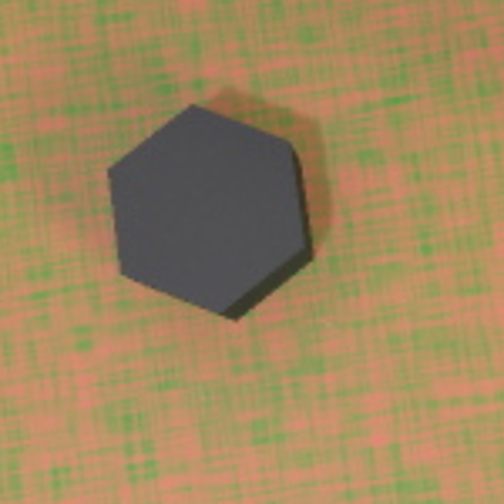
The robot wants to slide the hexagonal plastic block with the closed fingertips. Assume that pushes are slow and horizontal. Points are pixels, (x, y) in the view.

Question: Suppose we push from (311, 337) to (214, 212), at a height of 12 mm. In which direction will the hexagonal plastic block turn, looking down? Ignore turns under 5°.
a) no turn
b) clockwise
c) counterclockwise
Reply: a
